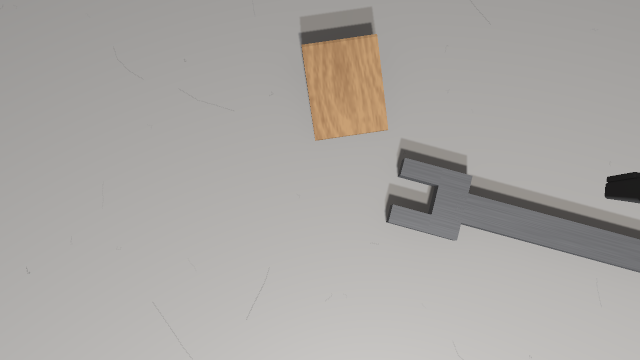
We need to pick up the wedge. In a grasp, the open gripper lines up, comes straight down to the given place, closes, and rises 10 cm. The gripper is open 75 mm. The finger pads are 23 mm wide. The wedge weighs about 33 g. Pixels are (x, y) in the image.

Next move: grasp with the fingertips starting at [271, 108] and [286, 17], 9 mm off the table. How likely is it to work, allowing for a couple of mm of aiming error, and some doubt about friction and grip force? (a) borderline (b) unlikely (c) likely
b
